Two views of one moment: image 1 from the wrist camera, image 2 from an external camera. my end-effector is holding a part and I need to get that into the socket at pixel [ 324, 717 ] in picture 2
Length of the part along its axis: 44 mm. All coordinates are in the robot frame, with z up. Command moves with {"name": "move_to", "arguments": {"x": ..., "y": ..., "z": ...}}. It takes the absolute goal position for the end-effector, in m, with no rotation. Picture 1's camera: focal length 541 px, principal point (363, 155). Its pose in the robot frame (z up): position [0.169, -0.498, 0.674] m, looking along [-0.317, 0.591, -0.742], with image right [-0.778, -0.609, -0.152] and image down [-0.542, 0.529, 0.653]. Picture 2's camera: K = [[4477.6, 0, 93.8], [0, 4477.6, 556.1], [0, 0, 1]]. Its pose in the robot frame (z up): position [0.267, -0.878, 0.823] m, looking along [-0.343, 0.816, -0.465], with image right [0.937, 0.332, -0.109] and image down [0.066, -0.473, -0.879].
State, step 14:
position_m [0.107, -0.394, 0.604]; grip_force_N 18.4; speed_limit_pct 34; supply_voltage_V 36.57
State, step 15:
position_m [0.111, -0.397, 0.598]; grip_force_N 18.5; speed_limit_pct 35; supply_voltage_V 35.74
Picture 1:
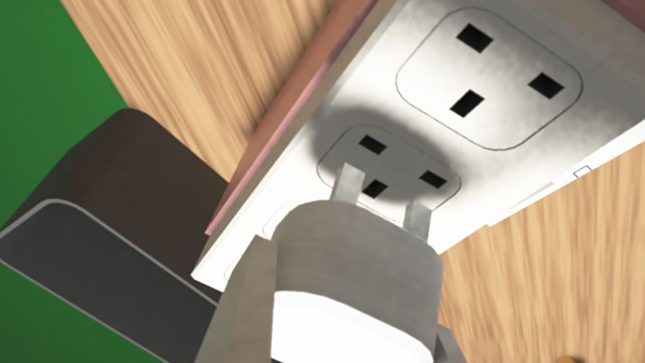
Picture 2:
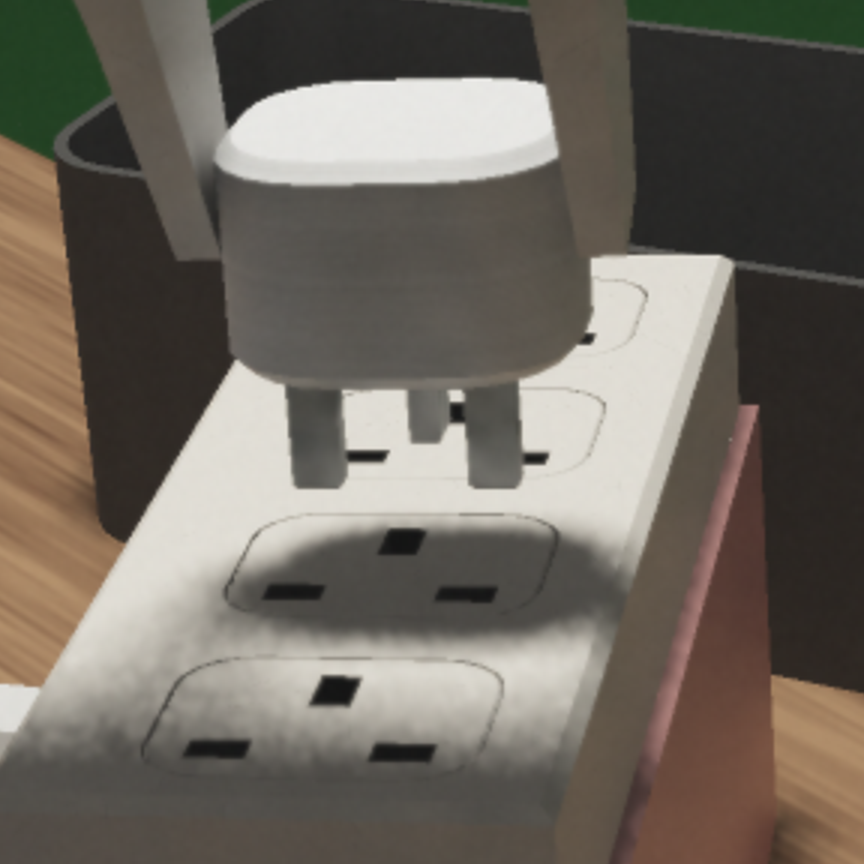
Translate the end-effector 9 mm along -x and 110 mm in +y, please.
{"name": "move_to", "arguments": {"x": 0.102, "y": -0.287, "z": 0.598}}
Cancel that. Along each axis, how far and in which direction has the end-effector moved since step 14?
[0.004, -0.003, -0.006]
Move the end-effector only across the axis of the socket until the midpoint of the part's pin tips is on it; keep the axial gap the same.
{"name": "move_to", "arguments": {"x": 0.111, "y": -0.440, "z": 0.603}}
